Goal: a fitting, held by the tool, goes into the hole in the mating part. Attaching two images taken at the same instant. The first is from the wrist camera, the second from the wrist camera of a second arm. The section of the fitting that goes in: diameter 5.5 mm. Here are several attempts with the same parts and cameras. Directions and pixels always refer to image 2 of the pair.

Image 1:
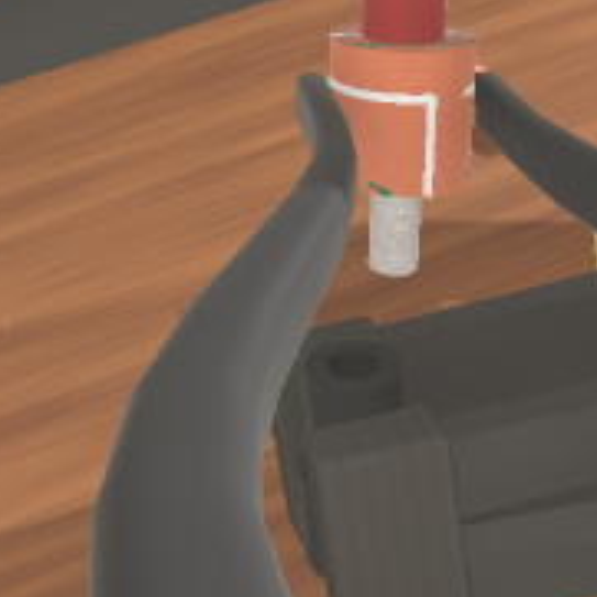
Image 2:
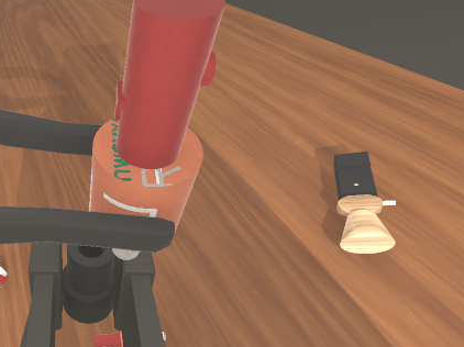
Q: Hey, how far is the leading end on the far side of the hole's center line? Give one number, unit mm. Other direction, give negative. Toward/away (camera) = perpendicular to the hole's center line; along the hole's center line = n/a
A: -6
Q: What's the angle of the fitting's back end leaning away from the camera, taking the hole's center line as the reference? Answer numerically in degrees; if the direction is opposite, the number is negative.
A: -5
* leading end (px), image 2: (125, 248)
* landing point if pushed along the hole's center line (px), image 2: (121, 271)

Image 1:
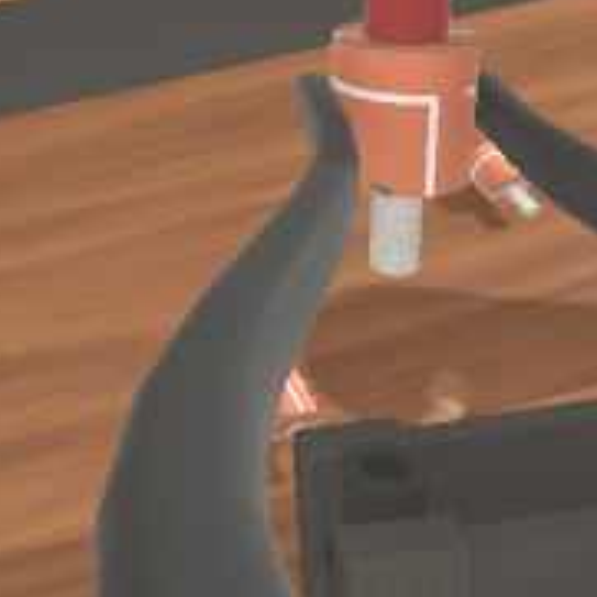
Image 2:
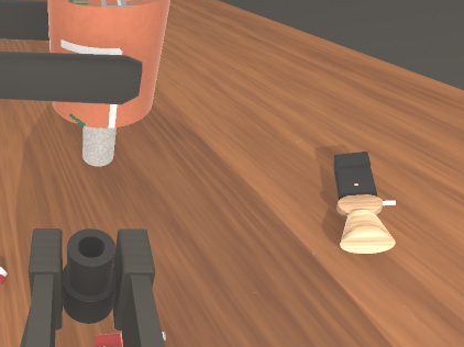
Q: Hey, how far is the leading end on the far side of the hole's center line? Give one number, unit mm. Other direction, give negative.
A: 0
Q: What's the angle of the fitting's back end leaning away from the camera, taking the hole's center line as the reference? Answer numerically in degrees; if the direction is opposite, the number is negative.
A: 0
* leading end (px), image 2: (97, 157)
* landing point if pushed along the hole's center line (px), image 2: (91, 246)

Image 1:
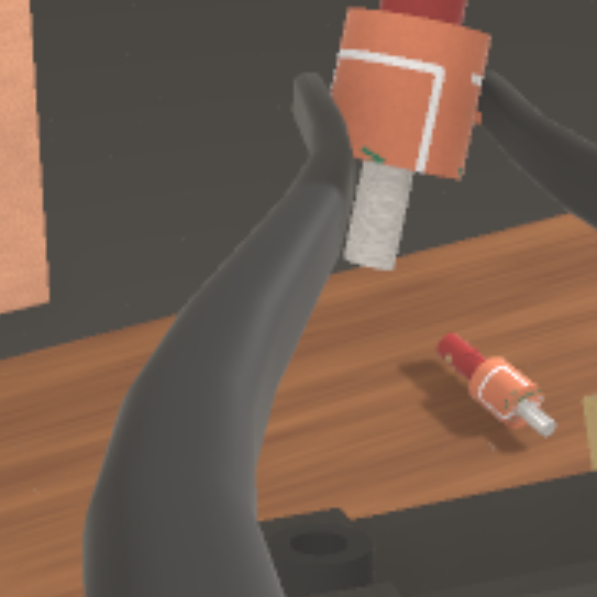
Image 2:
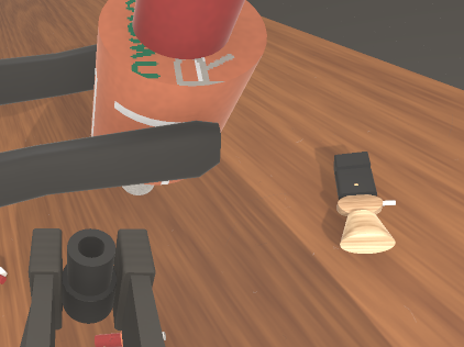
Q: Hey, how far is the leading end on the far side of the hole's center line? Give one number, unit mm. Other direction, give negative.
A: -8
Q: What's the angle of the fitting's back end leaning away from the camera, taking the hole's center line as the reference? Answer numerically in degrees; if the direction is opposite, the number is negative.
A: -16
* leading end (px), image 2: (137, 181)
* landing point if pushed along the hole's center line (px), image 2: (119, 278)

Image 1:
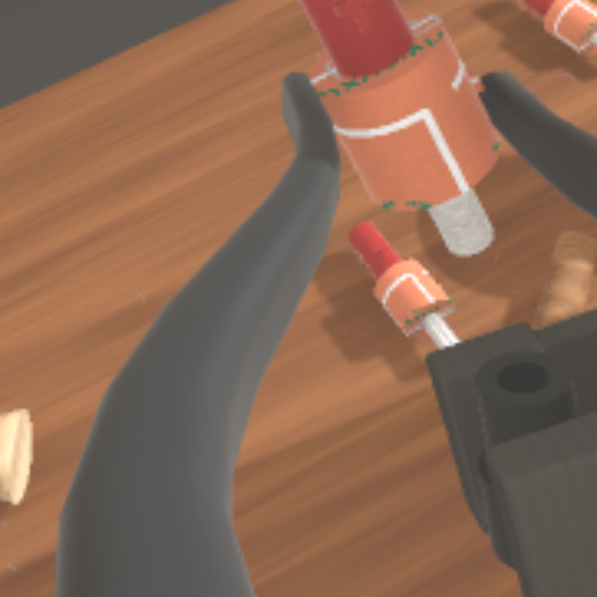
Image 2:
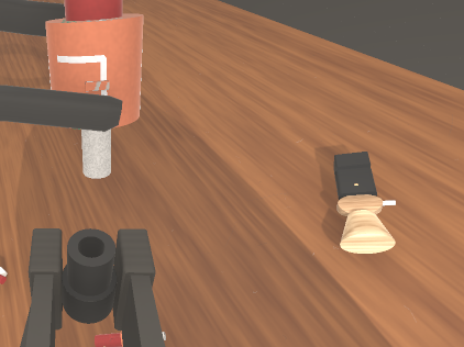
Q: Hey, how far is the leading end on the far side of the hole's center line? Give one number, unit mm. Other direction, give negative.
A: 3
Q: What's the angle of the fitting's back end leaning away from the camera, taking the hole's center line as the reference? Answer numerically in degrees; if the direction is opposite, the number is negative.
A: 16
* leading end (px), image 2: (97, 172)
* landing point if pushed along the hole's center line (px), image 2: (92, 235)

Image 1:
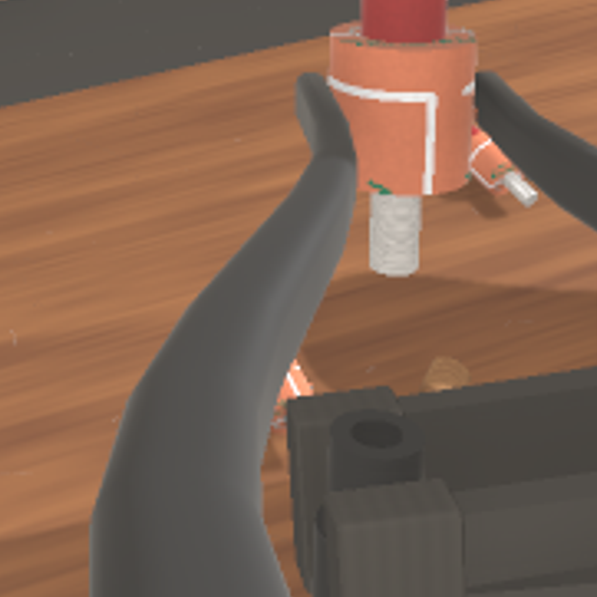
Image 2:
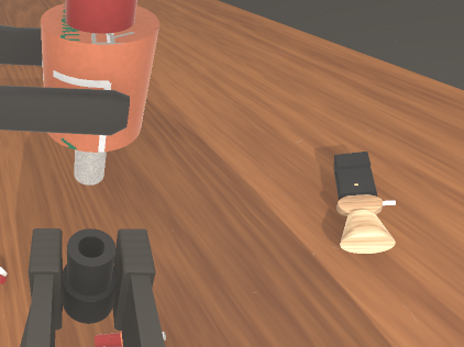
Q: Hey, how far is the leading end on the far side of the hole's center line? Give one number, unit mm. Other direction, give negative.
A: -1
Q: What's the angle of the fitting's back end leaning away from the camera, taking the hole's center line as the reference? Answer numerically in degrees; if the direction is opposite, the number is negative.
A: 0
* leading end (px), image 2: (88, 175)
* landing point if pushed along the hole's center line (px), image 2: (85, 248)
